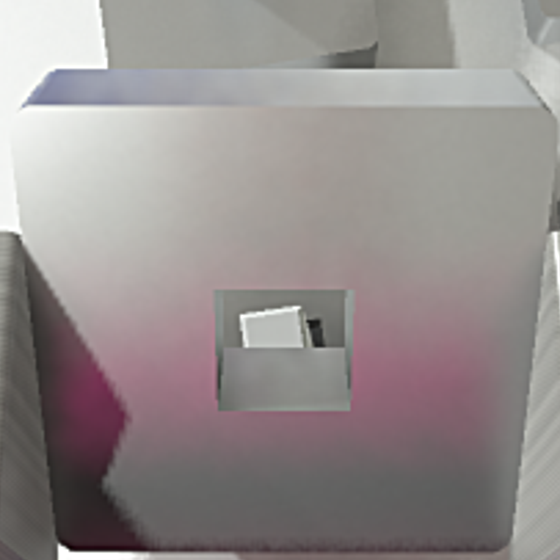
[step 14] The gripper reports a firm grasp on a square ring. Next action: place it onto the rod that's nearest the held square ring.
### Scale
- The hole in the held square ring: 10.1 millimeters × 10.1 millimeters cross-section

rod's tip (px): (275, 340)

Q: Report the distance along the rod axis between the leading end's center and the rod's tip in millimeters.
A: Hard to tell when looking along the axis: about 24 to 37 mm. A look from the side would help.
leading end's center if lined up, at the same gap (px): (255, 310)

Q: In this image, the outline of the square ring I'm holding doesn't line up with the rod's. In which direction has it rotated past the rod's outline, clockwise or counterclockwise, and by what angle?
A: Clockwise, 9°.

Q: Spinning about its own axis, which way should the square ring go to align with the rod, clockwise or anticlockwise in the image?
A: It should go anticlockwise.

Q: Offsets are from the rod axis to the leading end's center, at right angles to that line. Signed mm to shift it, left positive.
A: 2 mm
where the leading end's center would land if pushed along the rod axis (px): (297, 327)
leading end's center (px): (284, 293)

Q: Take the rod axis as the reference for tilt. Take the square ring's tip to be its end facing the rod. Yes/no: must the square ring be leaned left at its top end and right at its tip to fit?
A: yes

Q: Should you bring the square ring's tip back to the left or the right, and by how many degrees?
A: The right, 2°
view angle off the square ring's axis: 24 degrees

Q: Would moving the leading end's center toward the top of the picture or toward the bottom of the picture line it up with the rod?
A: down

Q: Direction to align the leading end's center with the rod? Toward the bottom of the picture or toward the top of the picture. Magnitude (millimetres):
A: 1 mm down
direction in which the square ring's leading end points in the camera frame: [0.00, -0.47, 0.88]
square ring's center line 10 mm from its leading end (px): (284, 349)
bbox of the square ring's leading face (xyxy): [36, 67, 531, 480]

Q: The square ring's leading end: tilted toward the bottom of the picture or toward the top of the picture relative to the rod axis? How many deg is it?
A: 32 degrees up

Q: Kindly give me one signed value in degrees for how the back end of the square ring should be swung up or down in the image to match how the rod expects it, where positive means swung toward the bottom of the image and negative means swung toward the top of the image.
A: -32°
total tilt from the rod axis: 32 degrees
